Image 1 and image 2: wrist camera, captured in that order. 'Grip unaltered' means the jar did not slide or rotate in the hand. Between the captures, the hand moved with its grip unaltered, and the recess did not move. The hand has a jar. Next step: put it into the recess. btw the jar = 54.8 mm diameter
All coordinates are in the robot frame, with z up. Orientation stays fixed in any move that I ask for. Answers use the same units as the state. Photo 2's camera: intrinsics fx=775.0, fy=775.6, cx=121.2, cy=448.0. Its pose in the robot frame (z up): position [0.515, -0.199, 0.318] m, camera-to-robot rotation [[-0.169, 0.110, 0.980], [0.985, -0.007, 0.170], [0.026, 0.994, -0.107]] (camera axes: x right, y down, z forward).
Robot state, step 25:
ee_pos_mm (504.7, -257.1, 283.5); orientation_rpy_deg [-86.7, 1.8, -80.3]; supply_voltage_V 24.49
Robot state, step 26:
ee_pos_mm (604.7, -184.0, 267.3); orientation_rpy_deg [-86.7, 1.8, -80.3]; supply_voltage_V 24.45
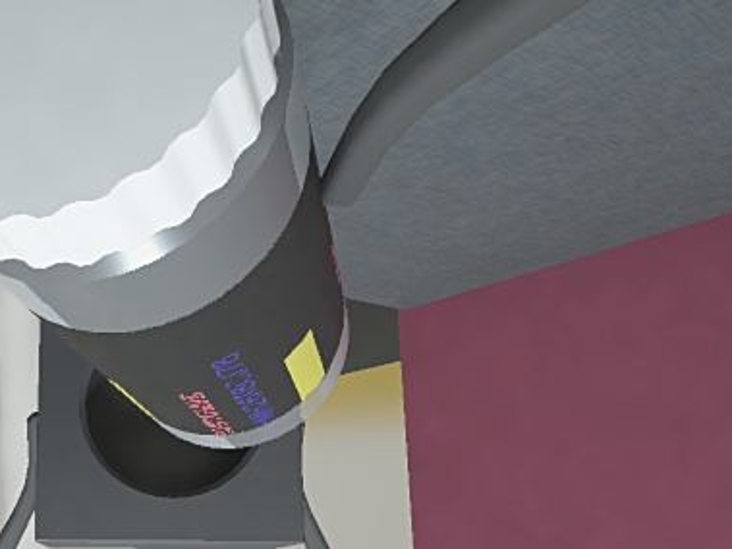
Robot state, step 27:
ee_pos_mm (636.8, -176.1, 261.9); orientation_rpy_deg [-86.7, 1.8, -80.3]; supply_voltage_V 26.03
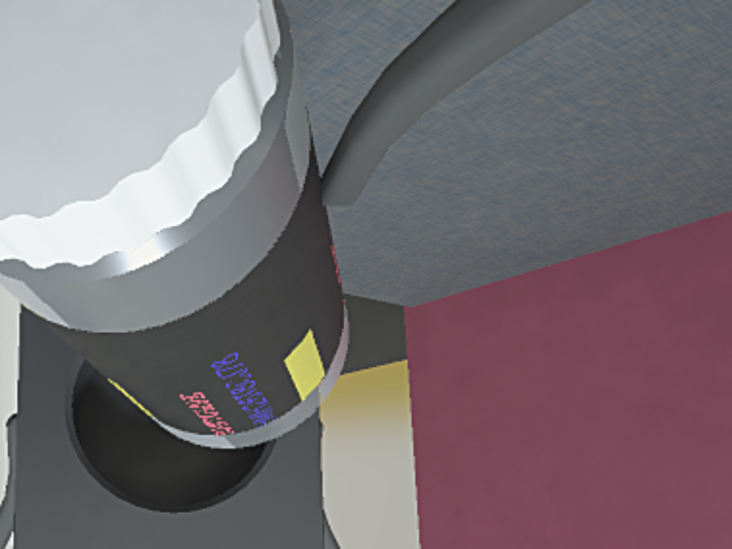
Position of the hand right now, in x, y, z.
(636.8, -176.1, 261.9)
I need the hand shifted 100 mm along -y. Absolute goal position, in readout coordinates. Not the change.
(636.8, -276.1, 261.9)
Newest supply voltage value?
26.03 V
